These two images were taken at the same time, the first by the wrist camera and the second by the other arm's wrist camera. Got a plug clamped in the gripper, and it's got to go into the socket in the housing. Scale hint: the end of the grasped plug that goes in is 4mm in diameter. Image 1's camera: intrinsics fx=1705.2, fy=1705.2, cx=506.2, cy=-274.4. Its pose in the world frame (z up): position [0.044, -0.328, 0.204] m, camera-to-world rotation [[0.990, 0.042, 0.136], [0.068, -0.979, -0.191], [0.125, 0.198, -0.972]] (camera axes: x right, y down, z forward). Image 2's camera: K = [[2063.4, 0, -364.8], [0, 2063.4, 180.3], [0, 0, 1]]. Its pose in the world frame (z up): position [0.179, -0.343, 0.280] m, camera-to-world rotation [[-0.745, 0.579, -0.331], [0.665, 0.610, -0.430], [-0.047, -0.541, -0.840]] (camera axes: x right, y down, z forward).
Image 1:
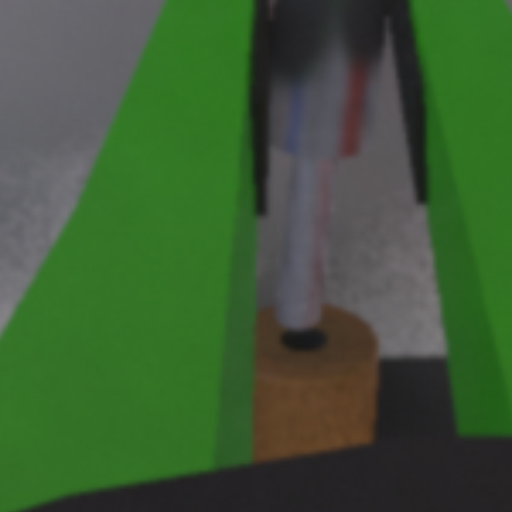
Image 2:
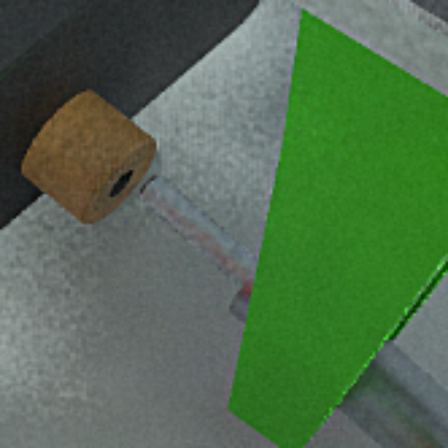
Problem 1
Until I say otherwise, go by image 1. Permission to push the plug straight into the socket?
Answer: No. Swing the plug's rear end 3° left, pivoting on its tip. Move the plug 0.7 mm right and 2.5 mm away from the camera. Then push it straight in.
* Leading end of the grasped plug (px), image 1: [296, 322]
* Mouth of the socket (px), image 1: [303, 339]
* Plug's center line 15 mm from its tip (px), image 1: [314, 166]
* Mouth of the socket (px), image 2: [121, 183]
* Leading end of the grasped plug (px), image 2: [148, 184]
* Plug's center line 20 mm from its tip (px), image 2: [271, 293]
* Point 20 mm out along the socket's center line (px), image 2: [248, 285]
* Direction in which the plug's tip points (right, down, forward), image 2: [-0.62, -0.64, 0.45]
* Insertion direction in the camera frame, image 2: [-0.66, -0.61, 0.43]
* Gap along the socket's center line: 3.2 mm
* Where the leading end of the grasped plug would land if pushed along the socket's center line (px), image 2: [128, 169]
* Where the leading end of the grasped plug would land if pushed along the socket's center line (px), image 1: [295, 354]
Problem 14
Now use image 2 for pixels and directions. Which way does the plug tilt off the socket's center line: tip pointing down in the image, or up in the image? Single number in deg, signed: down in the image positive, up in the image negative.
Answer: -3
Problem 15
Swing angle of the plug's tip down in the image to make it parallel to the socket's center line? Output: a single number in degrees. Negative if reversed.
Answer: 3
